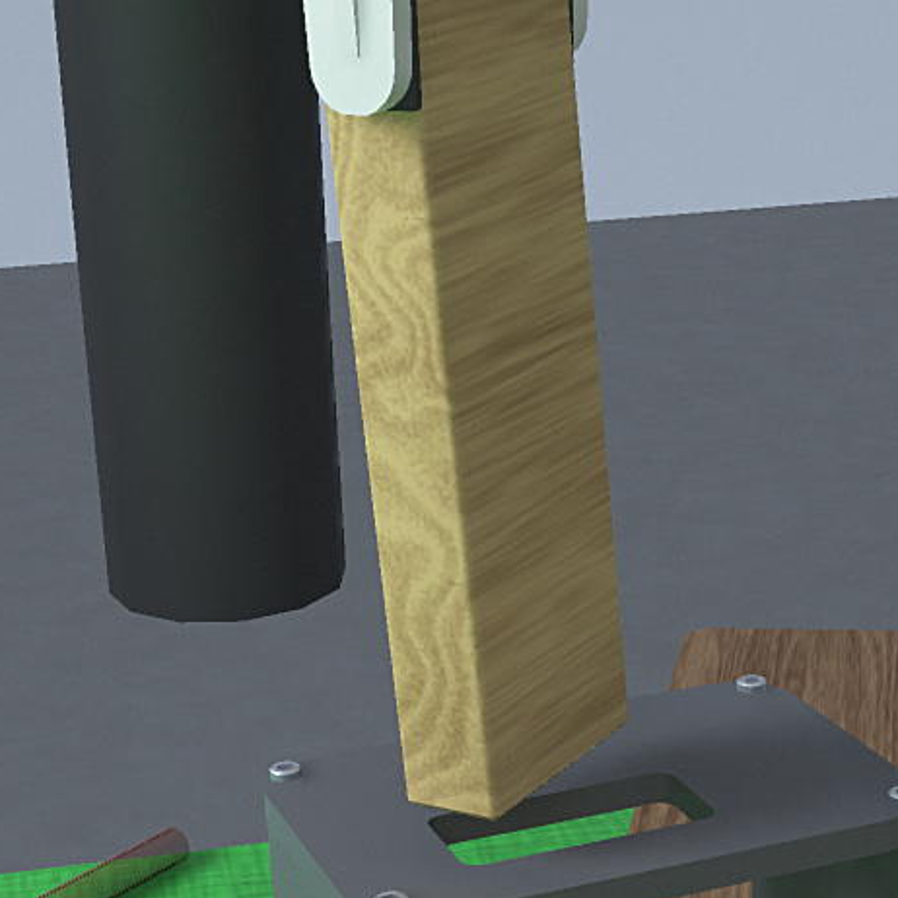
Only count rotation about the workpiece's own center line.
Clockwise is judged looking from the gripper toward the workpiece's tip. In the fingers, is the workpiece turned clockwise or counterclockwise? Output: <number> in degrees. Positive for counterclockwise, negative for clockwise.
-4

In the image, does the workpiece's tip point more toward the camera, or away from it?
Away

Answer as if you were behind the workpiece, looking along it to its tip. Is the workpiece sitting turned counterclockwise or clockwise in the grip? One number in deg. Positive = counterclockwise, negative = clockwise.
-4
